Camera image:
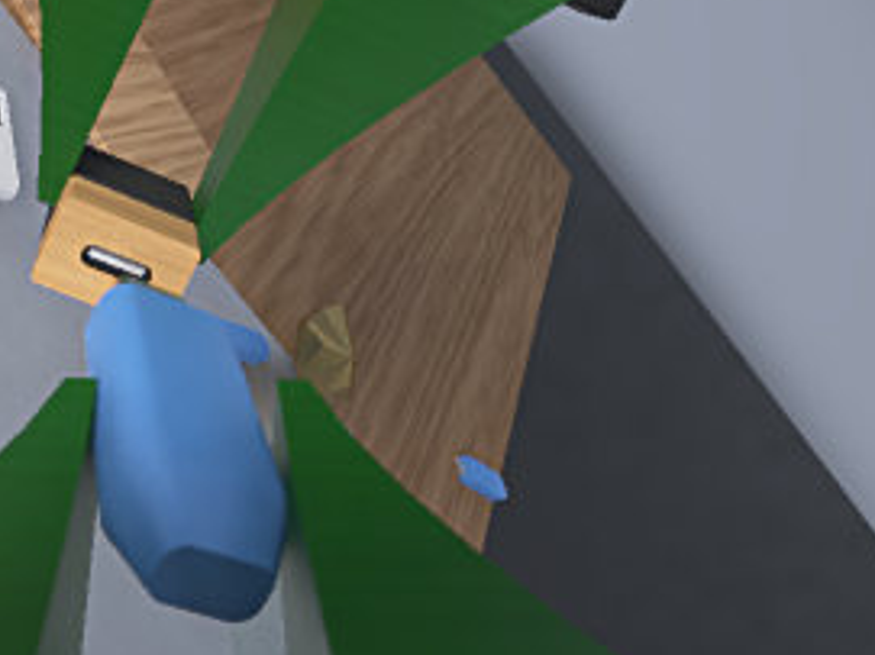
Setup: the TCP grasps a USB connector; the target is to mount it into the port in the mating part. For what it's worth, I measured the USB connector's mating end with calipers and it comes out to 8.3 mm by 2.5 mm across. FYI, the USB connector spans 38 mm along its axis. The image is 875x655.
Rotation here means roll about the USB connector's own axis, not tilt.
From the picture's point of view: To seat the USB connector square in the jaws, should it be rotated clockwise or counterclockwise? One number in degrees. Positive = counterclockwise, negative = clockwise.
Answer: 27
